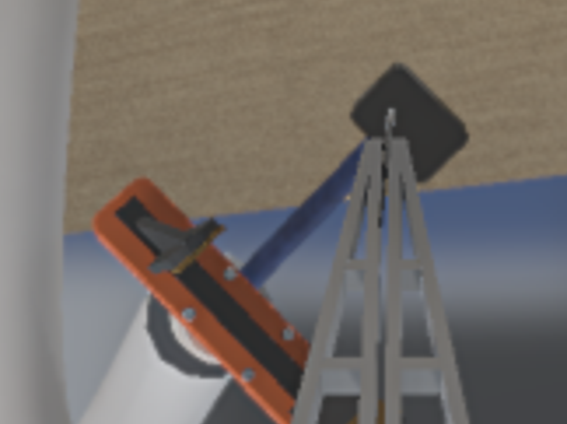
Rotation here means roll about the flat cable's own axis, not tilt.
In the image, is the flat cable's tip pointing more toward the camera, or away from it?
Away
